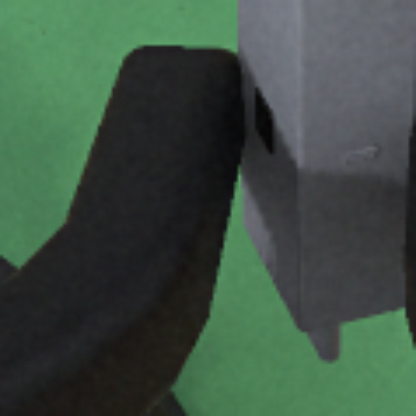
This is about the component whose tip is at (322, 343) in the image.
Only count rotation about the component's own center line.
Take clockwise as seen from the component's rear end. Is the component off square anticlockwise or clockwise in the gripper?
Anticlockwise
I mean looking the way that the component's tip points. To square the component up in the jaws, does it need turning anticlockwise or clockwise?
Clockwise
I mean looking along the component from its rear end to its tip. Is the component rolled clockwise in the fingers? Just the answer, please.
No
